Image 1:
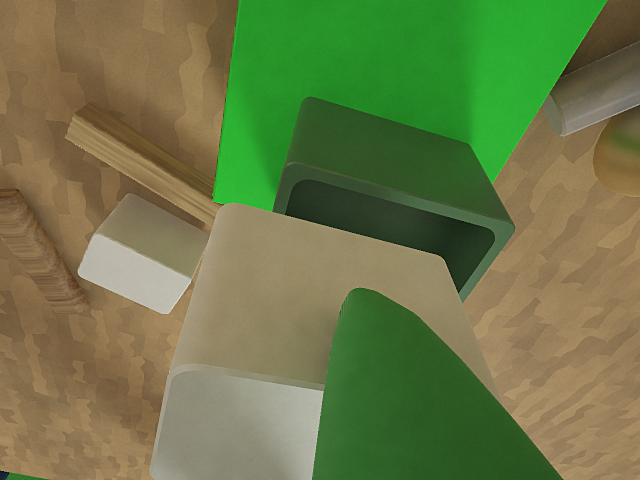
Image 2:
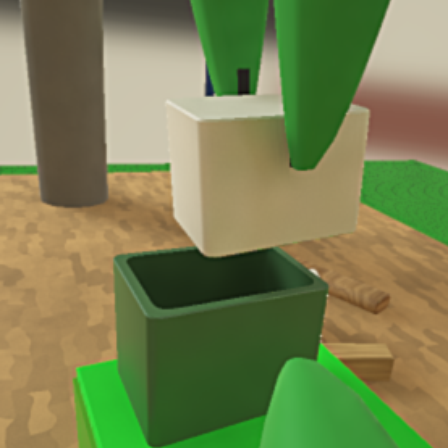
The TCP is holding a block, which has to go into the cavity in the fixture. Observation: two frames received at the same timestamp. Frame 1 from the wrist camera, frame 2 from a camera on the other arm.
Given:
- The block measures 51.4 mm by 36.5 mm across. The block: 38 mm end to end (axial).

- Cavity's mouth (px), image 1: (374, 261)
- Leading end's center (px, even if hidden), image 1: (315, 288)
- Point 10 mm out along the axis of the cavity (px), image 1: (376, 287)
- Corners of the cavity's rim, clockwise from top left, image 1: (295, 174), (502, 231), (435, 326), (265, 286)
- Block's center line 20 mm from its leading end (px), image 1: (318, 361)
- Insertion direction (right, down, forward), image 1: [0.06, -0.61, 0.79]
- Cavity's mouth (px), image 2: (220, 270)
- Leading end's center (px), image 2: (263, 223)
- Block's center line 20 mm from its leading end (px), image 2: (264, 163)
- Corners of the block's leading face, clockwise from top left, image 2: (173, 215), (304, 197), (358, 232), (207, 259)
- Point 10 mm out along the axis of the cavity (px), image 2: (221, 241)
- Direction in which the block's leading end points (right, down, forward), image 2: [-0.03, 0.89, 0.45]
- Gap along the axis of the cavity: 14.5 mm
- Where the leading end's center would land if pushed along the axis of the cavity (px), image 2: (259, 263)
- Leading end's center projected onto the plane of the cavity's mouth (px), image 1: (319, 249)
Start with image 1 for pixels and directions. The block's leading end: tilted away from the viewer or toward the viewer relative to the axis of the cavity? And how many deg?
Toward, 1 deg
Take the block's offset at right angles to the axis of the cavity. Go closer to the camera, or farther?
Farther.
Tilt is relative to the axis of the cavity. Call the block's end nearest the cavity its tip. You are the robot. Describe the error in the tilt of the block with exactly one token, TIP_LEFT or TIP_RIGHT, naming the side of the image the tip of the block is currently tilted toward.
TIP_LEFT
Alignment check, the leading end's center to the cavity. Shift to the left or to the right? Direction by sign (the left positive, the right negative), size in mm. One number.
-14.6
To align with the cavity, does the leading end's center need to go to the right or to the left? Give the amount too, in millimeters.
Right, 14.6 mm
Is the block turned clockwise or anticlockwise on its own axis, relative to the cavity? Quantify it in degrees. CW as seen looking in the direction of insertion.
Clockwise, 3 deg
